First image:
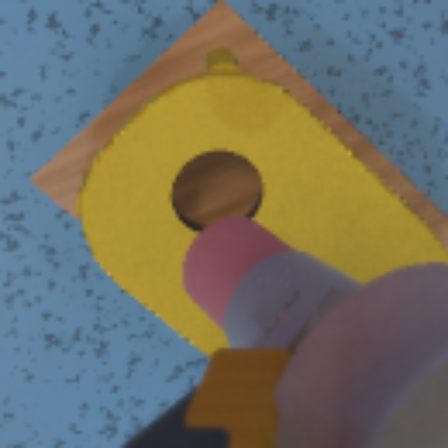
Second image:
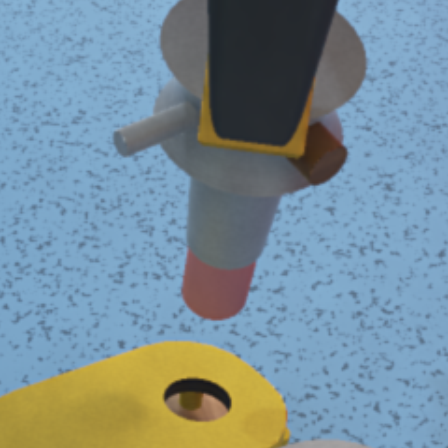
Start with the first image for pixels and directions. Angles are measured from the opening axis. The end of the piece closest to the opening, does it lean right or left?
It leans left.
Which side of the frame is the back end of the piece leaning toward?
Right
